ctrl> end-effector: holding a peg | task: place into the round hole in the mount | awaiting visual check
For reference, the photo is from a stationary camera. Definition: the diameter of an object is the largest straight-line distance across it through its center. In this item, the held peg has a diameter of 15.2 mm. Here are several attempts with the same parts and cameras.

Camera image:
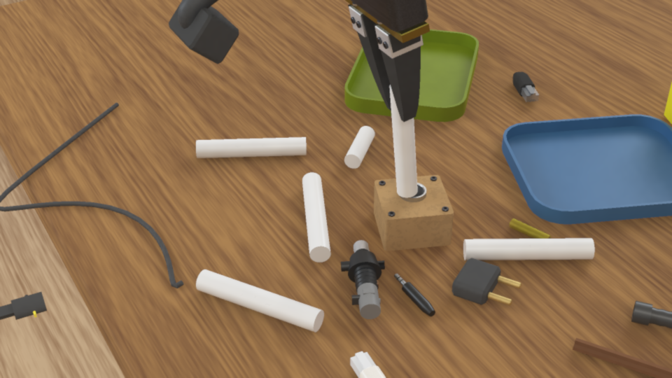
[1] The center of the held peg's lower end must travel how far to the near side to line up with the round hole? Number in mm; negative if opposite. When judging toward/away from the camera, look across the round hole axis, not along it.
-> -3.0

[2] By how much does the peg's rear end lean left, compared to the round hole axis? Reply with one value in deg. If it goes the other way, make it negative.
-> 5
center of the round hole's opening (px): (412, 189)

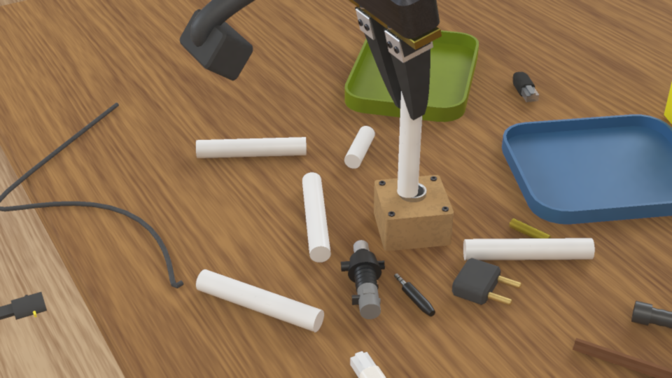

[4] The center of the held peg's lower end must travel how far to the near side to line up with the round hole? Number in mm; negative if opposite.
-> -2.6

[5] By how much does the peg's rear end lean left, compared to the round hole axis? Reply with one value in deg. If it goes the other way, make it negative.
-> 0
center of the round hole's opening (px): (412, 189)

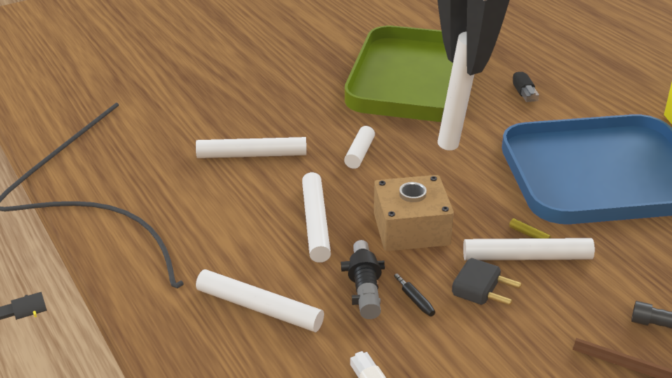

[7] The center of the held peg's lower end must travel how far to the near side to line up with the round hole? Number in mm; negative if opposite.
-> 6.0

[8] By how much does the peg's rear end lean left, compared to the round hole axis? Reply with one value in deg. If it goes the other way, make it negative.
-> -5
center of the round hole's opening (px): (412, 189)

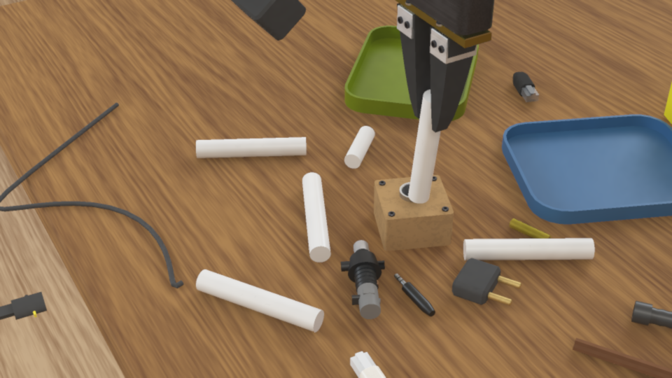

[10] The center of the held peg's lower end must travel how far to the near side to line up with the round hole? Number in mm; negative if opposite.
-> -13.8

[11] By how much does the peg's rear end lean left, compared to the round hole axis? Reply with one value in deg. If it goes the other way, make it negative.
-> -4
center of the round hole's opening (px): (412, 189)

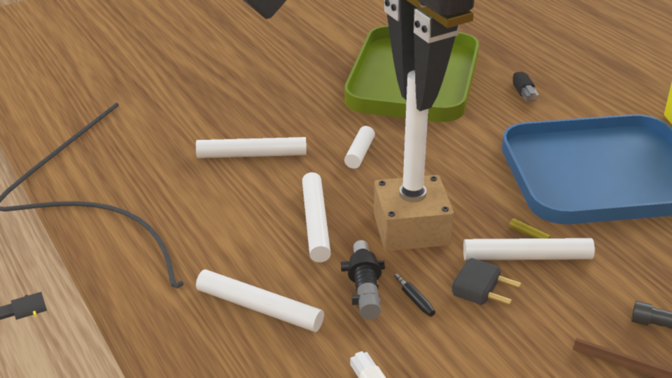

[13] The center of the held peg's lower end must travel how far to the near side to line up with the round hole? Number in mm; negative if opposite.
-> 0.0

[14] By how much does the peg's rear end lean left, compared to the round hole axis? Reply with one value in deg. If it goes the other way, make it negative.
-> 0
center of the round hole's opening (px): (412, 189)

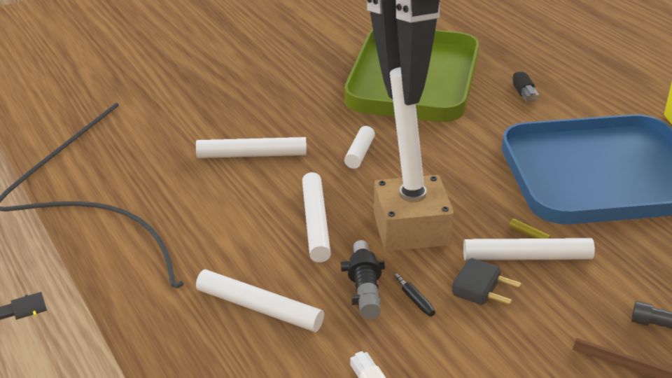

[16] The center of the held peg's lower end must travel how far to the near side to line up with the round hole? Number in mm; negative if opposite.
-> 1.6

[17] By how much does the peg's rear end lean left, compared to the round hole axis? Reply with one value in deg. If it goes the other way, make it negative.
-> 8
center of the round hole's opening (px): (412, 189)

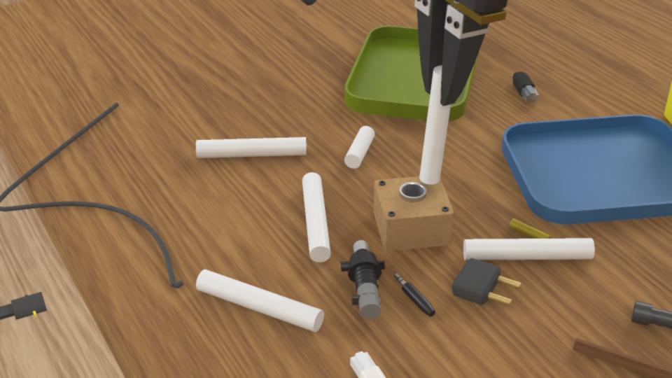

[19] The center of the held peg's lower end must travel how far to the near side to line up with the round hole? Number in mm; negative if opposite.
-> 13.5

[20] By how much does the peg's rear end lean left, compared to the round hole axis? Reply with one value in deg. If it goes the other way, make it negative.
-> -3
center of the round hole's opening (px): (412, 189)
